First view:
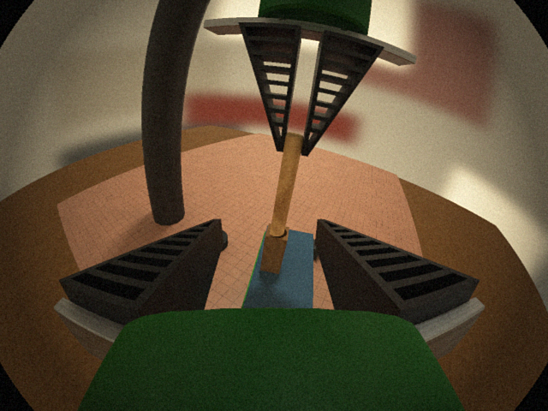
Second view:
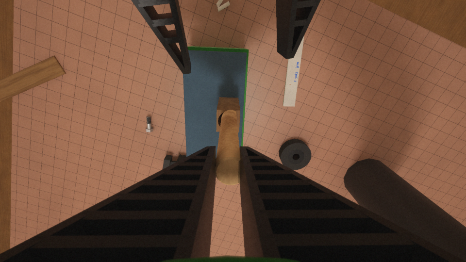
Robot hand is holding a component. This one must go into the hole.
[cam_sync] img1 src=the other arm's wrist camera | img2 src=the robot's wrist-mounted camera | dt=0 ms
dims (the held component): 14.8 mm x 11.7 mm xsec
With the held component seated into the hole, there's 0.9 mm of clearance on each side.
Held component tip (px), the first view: [275, 231]
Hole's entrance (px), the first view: [277, 231]
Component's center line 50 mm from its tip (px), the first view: [285, 177]
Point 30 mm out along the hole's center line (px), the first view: [283, 202]
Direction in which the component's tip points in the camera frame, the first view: [-0.14, 0.83, 0.53]
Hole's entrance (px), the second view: [228, 121]
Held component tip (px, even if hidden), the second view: [230, 118]
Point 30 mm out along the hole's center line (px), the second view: [227, 135]
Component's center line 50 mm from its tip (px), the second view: [230, 143]
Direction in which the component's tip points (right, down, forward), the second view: [-0.01, -0.35, 0.94]
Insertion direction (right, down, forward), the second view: [-0.01, -0.37, 0.93]
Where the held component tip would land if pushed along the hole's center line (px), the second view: [230, 117]
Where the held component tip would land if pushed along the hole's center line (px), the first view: [274, 233]
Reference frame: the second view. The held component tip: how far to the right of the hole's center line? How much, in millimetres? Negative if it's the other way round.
2
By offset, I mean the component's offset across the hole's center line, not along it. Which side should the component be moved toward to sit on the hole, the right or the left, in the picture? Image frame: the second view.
left
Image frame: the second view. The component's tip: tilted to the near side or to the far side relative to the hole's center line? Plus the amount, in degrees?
Far side, 1°
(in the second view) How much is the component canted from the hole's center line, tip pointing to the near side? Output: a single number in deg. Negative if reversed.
-1
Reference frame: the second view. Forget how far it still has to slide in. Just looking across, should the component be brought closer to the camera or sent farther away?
farther away
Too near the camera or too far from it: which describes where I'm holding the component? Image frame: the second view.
Too near the camera.
